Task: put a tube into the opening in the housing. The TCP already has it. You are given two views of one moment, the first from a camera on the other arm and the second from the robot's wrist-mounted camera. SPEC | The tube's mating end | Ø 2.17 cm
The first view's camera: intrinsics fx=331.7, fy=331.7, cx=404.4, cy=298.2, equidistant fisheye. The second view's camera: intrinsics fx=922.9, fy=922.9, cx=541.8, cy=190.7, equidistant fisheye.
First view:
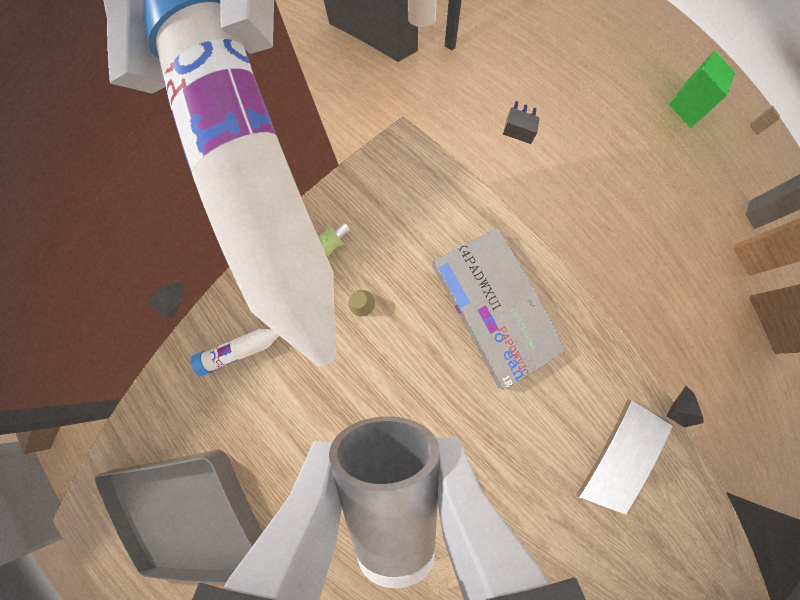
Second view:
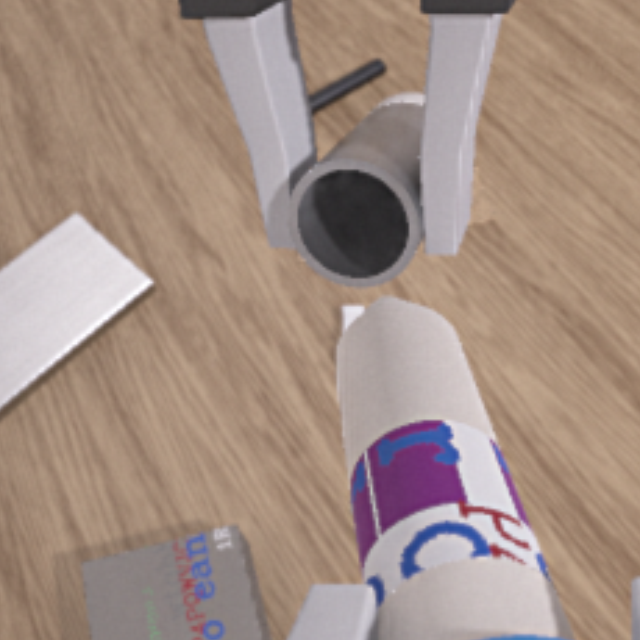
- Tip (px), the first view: (327, 360)
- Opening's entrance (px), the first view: (383, 449)
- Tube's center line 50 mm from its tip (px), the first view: (241, 173)
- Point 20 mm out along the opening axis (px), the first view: (377, 387)
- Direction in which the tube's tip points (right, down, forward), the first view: [0.37, 0.89, 0.28]
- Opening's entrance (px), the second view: (352, 224)
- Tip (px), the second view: (386, 308)
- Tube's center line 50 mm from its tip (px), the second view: (424, 466)
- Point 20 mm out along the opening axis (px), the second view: (324, 262)
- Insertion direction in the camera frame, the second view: [0.08, -0.32, 0.94]
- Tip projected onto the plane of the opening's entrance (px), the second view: (412, 259)
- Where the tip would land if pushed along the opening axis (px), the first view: (339, 432)

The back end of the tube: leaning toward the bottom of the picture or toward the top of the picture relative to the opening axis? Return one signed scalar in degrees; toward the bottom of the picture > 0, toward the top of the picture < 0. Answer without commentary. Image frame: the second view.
+1

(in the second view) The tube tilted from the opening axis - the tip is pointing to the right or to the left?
Left

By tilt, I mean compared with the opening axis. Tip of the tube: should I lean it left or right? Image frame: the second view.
Right.

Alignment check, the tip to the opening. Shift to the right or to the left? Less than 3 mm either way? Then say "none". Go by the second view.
Left

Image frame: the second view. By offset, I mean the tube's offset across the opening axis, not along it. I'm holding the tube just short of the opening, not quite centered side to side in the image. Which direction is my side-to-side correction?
Leftward.

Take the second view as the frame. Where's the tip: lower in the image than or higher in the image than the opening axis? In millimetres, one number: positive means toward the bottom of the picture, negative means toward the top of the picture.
+7.4

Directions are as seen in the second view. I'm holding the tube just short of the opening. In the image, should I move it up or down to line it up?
up

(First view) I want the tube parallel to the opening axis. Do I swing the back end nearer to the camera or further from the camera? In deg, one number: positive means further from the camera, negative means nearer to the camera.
-4

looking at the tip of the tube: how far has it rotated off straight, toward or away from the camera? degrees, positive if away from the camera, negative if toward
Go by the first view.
-4°
